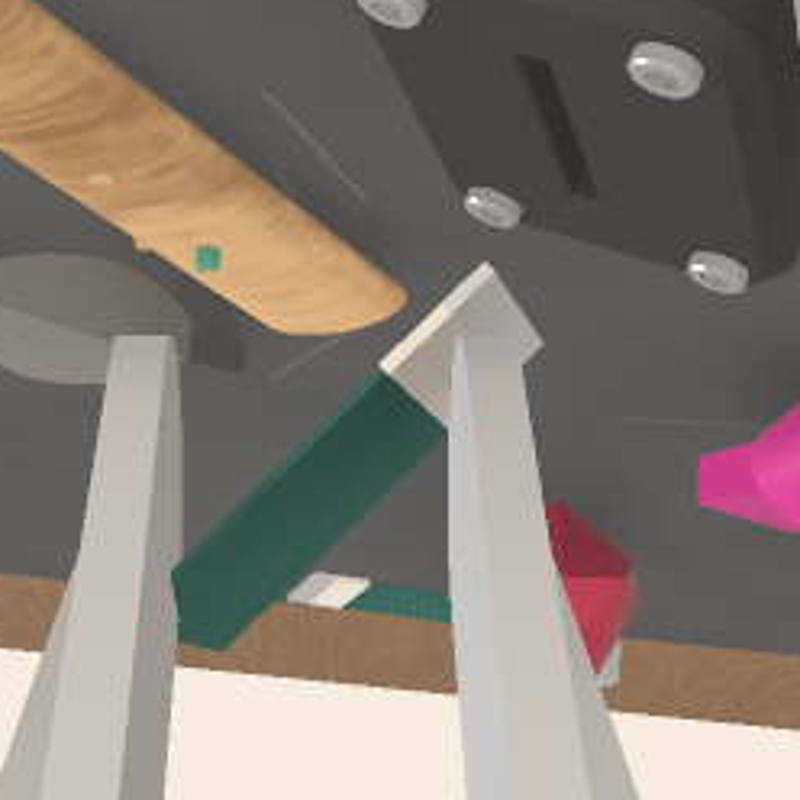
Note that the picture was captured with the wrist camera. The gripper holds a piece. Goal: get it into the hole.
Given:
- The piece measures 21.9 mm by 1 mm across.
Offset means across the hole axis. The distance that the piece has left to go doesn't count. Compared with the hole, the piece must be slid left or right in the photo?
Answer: Left
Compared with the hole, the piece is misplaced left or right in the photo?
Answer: Right
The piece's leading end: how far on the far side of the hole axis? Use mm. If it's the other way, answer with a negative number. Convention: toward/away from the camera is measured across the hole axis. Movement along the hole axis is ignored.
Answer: 2.8
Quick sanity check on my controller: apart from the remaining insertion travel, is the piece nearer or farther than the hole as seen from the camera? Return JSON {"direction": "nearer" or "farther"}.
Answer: {"direction": "farther"}
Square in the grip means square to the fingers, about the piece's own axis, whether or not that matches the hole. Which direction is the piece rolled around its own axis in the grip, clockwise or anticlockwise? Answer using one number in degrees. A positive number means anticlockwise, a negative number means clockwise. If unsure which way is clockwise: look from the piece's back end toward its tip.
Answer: 22
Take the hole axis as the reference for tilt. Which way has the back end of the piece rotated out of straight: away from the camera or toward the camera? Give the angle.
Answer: Away from the camera, 13°
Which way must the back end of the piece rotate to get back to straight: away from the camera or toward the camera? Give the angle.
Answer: Toward the camera, 13°
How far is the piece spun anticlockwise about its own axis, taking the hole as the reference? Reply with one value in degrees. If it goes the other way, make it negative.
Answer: -6
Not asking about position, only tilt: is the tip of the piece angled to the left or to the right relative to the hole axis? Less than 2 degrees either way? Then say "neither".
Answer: Right
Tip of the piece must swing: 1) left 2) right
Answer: 1
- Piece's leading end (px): [516, 305]
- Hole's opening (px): [560, 135]
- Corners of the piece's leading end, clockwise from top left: [484, 261], [494, 271], [544, 344], [535, 335]
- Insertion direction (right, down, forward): [0.40, -0.90, 0.19]
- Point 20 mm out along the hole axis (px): [455, 381]
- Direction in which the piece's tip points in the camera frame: [0.71, -0.70, -0.06]
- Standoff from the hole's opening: 12.3 mm
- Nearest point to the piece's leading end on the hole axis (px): [496, 285]
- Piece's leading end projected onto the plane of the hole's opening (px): [579, 158]
